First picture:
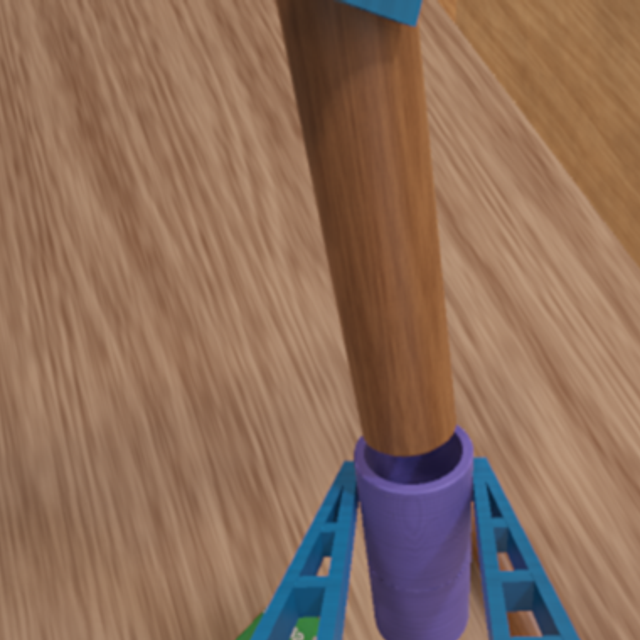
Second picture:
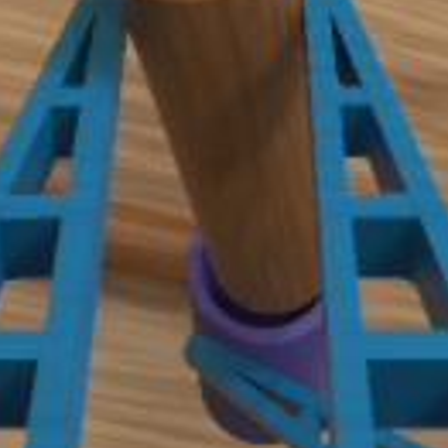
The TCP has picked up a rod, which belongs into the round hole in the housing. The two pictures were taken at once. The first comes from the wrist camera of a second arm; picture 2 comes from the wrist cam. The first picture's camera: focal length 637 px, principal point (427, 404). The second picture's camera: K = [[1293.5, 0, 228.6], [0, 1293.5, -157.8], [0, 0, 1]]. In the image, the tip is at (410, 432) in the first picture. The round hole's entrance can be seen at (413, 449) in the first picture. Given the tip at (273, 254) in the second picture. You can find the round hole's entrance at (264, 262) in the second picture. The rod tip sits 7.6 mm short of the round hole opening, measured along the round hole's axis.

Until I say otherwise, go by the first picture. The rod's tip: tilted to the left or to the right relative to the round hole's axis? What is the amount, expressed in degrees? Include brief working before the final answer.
Tip at (410, 432)
50 mm back along its center line: (380, 232)
If it were straight, that would be at (399, 237)
The difference has a component of 18.9 px to the left
At about 5.05 px/mm, that's 18.9 / 5.05 = 3.7 mm
Its rear end leans asin(3.7 / 50) = 4° that way, so its tip points to the right
Answer: right, 4°

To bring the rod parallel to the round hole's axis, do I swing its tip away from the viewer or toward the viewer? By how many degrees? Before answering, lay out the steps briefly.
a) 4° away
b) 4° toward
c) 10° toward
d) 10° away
Tip at (410, 432)
50 mm back along its center line: (380, 232)
If it were straight, that would be at (399, 237)
The difference has a component of 7.2 px away from the viewer
At about 2.05 px/mm, that's 7.2 / 2.05 = 3.5 mm
Its rear end leans asin(3.5 / 50) = 4° that way, so its tip points toward the viewer
Answer: a

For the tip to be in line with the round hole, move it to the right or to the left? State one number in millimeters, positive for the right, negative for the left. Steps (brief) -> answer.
Tip at (410, 432), round hole at (413, 449)
Gap along the axis ≈ 7.6 mm
Pushed straight in, it lands at (411, 455)
Its miss has a component of 2.4 px to the left
Scale that way ≈ 3.96 px/mm
Offset = 2.4 / 3.96 = 0.6 mm
Answer: 0.6
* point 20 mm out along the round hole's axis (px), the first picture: (410, 386)
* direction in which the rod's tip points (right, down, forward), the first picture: [0.10, 0.82, 0.56]
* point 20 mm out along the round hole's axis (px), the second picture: (265, 220)
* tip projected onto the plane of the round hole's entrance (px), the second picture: (273, 270)
